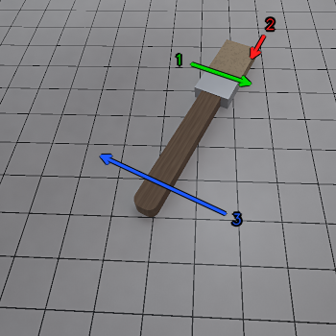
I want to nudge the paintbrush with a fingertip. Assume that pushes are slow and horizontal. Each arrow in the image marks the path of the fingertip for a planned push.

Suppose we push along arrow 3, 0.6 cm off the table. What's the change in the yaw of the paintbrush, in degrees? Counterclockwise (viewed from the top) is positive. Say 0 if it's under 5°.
-33
